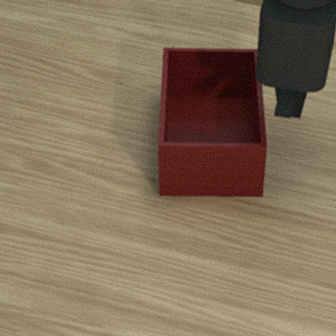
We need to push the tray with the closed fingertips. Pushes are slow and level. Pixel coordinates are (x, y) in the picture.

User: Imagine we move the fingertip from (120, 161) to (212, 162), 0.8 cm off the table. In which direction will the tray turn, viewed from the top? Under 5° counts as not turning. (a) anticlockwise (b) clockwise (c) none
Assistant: a
